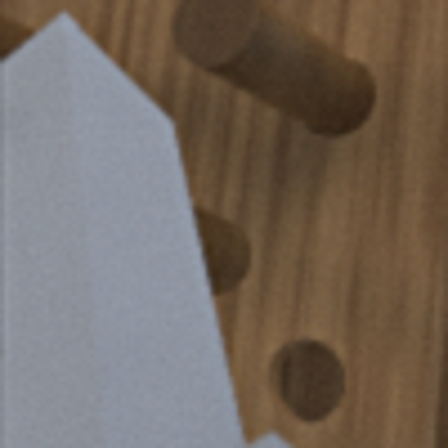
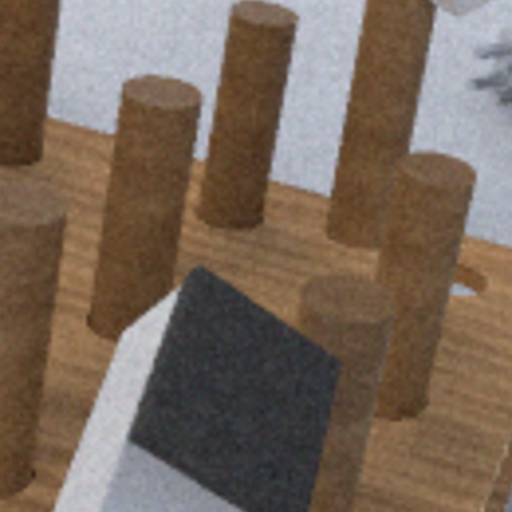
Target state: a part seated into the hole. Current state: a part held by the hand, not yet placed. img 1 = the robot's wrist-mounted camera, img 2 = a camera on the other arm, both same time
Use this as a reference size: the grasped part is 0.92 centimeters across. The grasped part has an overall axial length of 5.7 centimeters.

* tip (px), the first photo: (214, 256)
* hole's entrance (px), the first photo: (305, 380)
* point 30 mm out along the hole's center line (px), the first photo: (177, 362)
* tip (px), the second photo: (358, 234)
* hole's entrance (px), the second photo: (454, 278)
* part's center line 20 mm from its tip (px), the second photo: (384, 98)
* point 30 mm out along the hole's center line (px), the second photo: (498, 86)
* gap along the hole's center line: 7 mm
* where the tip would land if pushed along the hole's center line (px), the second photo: (348, 283)
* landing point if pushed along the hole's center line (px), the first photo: (243, 265)
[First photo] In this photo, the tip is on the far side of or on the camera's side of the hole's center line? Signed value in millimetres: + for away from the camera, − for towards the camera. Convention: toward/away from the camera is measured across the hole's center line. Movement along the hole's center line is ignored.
11
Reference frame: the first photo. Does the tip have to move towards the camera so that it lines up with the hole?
yes
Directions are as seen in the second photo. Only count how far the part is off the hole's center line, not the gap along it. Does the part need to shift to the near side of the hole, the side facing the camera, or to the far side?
far
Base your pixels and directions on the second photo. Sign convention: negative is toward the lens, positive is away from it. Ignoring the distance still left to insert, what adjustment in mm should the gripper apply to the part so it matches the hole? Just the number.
7
